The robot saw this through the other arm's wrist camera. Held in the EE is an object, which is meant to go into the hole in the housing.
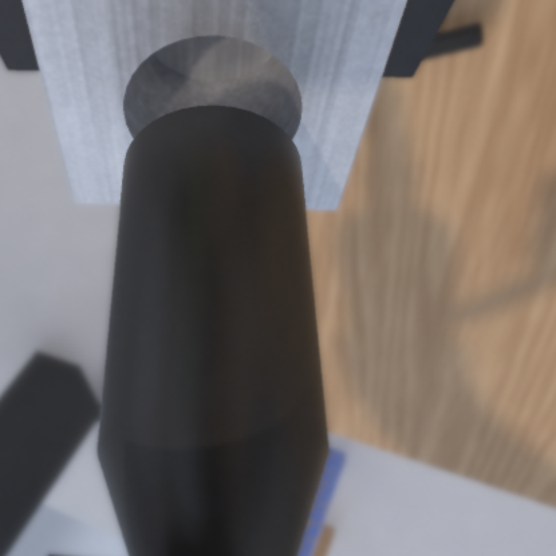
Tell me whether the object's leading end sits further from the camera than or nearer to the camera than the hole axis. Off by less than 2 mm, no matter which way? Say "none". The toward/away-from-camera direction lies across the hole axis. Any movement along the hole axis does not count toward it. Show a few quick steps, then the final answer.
Leading end at (213, 173), hole at (213, 115)
Gap along the axis ≈ 7.8 mm
Pushed straight in, it lands at (213, 132)
Its miss has a component of 16.9 px further from the camera
Scale that way ≈ 5.52 px/mm
Offset = 16.9 / 5.52 = 3.1 mm
Answer: further
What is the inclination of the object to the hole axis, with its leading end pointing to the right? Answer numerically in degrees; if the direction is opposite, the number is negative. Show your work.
Leading end at (213, 173)
30 mm back along its center line: (213, 374)
If it were straight, that would be at (213, 374)
The difference has a component of 0.2 px to the left
At about 8.92 px/mm, that's 0.2 / 8.92 = 0.0 mm
Its back end leans asin(0.0 / 30) = 0° that way
Answer: 0
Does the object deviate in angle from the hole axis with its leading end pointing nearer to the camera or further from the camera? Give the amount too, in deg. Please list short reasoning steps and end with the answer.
If it were straight, the object would be seen about 47° from end-on
It's seen about 47° from end-on
Its back end leans 47 - 47 = 0°
Answer: 0 degrees
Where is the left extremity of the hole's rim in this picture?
(124, 115)
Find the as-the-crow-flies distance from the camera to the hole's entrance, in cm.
8.8 cm
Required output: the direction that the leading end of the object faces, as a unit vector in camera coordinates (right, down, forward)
[-0.02, -0.87, 0.49]
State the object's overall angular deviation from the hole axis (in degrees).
0
